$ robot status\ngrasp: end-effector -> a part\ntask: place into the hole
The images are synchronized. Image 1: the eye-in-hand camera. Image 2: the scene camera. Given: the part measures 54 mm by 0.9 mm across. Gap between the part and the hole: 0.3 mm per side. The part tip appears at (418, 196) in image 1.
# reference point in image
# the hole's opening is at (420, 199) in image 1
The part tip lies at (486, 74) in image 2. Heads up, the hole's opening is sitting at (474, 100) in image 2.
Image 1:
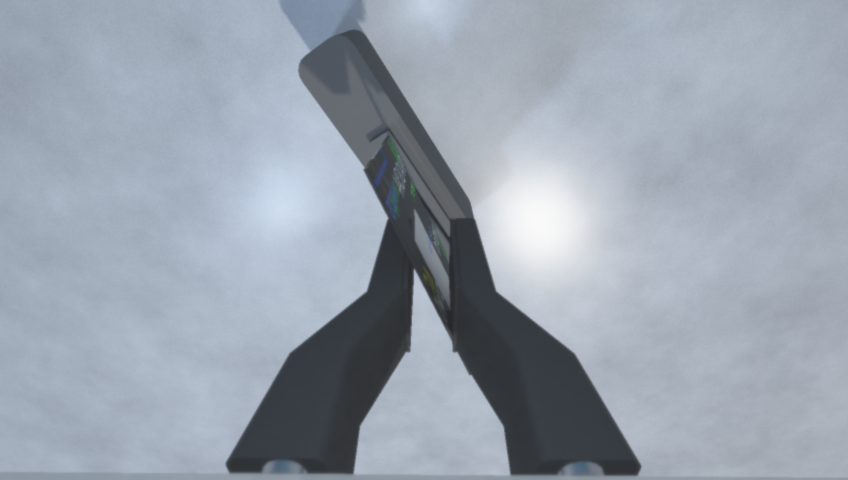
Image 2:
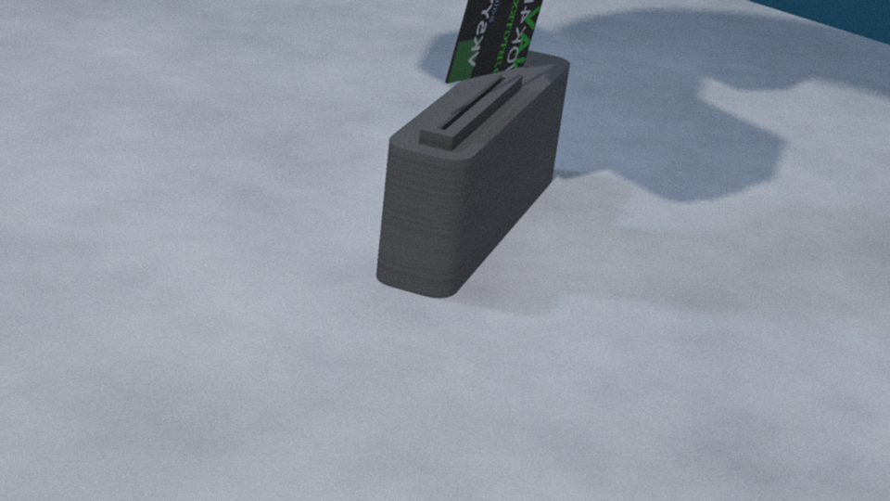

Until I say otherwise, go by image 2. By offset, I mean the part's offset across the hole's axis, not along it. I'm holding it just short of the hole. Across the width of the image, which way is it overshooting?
To the right.
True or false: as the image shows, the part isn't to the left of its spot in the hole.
True
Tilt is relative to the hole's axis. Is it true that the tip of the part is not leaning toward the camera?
No
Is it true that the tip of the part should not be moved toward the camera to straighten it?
Yes
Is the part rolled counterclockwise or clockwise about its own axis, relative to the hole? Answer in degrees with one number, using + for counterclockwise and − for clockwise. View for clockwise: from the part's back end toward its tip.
-7
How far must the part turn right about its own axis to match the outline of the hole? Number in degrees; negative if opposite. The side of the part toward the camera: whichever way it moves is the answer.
7
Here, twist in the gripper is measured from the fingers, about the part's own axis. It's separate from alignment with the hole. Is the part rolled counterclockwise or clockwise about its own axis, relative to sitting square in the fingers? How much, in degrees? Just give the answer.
25 degrees counterclockwise
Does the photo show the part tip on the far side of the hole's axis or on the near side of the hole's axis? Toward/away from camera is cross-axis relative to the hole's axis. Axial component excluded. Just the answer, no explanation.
Far side
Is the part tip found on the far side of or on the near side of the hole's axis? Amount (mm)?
3 mm to the far side
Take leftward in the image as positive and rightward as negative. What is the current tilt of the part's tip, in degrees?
9°
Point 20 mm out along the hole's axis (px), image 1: (420, 219)
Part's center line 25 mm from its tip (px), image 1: (418, 212)
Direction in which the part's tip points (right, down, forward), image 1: [-0.02, -0.31, 0.95]
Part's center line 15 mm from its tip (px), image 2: (500, 25)
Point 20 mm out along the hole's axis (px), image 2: (482, 34)
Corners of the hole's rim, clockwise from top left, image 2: (440, 126), (501, 75), (505, 76), (445, 128)
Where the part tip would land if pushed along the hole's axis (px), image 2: (483, 97)
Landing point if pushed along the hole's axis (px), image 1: (418, 190)
